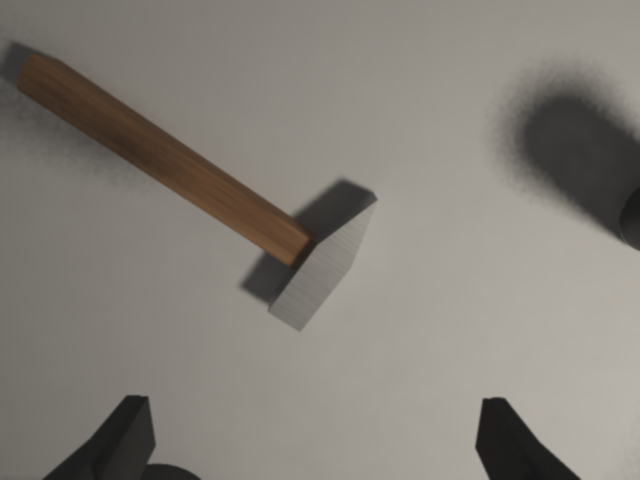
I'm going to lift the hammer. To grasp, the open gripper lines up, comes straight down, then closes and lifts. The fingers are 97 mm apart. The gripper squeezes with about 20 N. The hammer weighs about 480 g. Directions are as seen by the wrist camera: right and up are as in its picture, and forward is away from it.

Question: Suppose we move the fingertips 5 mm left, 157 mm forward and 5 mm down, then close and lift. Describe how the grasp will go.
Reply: A finger catches its edge, and pushes it aside.
